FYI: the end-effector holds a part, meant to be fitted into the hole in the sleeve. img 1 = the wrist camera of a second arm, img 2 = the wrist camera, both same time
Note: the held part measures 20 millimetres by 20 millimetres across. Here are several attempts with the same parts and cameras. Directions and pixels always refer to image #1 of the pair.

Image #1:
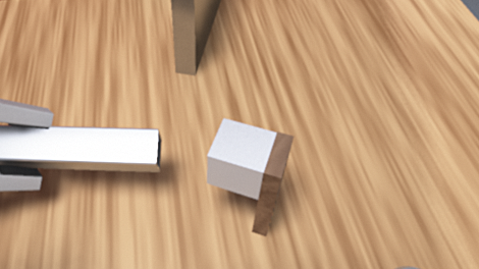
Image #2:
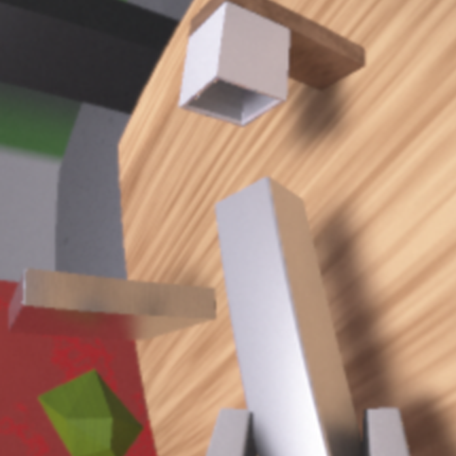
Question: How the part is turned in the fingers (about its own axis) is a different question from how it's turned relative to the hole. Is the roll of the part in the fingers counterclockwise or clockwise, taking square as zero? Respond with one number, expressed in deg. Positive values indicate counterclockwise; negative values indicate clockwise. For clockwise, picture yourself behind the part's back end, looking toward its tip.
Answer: 27
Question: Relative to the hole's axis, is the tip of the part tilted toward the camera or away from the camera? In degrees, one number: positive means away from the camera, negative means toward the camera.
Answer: 10
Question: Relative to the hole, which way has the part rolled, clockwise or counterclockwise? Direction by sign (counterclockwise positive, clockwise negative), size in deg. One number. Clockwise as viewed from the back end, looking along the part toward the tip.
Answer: -21
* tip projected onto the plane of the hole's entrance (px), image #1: (212, 167)
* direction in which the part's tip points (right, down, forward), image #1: [1.00, 0.02, -0.08]

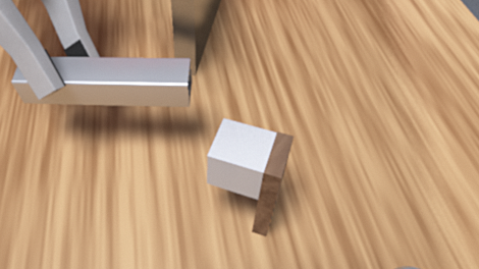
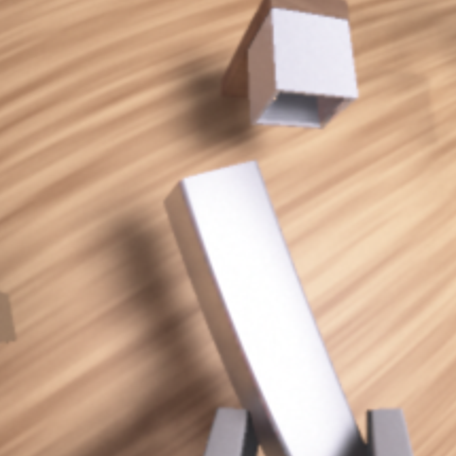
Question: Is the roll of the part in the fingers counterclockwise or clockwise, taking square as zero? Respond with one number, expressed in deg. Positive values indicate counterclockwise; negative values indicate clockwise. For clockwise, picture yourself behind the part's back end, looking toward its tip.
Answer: -34
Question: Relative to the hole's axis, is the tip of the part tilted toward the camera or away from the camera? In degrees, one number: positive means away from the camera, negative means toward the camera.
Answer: 9
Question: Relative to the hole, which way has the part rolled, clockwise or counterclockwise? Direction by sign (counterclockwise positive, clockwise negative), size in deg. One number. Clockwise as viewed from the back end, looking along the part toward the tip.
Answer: -5
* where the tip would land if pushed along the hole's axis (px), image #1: (234, 94)
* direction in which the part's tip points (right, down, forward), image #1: [0.99, 0.03, -0.11]

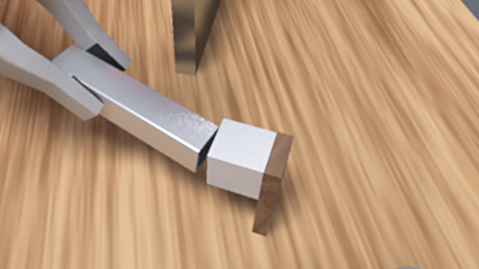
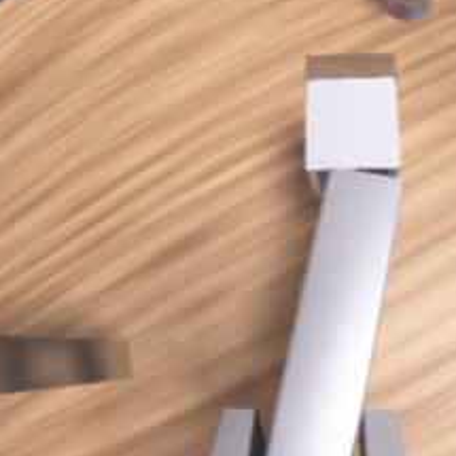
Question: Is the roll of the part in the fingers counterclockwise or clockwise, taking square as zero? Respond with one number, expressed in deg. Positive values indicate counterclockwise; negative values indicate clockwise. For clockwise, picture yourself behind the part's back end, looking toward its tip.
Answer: 2
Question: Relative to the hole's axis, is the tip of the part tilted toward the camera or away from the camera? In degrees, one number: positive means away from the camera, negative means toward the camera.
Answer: -2
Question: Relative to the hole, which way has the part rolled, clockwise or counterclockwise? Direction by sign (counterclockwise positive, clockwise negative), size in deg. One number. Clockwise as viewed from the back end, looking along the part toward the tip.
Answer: 0
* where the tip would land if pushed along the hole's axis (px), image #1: (213, 151)
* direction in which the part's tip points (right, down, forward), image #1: [0.82, 0.48, -0.30]

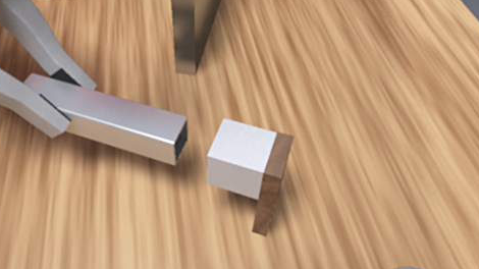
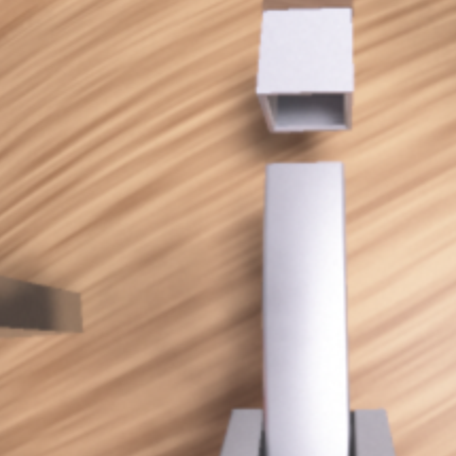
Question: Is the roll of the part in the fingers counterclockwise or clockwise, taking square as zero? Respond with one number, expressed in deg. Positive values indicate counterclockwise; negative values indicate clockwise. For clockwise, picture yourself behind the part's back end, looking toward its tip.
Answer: 0
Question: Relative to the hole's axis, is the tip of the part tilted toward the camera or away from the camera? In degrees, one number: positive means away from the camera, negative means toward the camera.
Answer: 0
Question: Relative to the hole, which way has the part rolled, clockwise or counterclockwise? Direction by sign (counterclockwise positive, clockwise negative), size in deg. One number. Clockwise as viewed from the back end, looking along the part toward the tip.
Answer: 0
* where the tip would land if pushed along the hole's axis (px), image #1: (215, 151)
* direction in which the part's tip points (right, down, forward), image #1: [0.93, 0.26, -0.26]

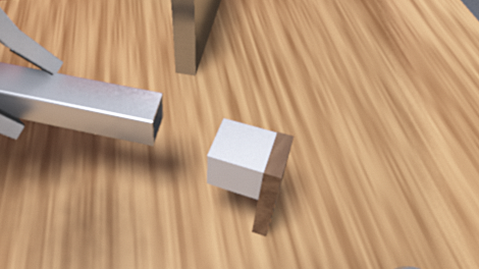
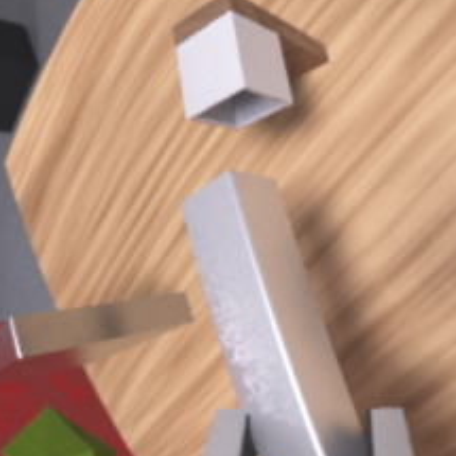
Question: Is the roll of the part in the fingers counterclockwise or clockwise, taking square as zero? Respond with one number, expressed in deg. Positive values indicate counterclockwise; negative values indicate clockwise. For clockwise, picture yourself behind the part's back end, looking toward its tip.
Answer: 31
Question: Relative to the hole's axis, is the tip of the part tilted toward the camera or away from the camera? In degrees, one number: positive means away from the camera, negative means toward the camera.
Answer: 8
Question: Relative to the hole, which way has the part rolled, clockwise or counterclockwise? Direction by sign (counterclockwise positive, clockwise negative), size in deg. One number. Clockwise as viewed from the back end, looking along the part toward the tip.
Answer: 0
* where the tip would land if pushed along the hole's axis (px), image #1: (213, 135)
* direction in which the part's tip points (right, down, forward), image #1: [0.97, 0.20, -0.13]
